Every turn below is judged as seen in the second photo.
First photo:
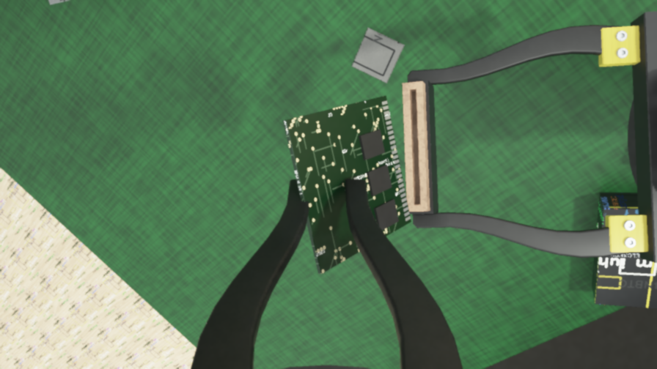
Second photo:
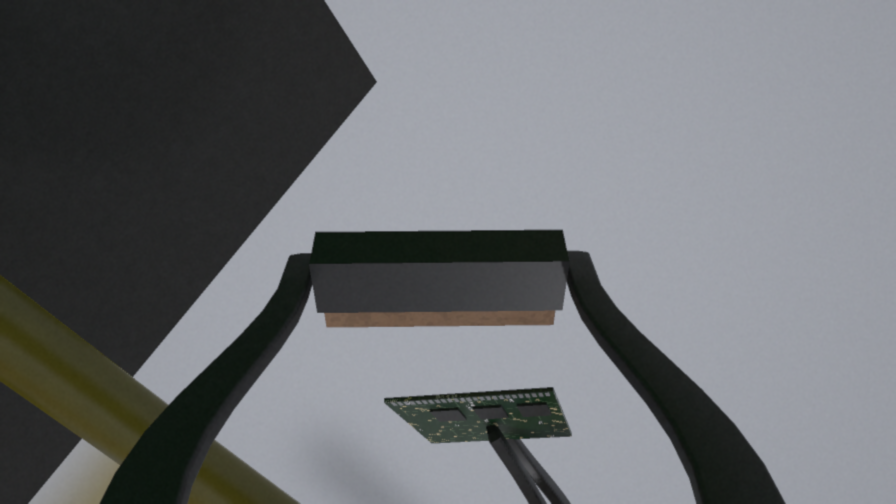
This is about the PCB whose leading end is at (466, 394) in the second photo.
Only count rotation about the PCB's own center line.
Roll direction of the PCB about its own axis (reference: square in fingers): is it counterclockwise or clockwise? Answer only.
clockwise
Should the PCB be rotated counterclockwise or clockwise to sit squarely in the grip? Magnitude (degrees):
counterclockwise, 17 degrees
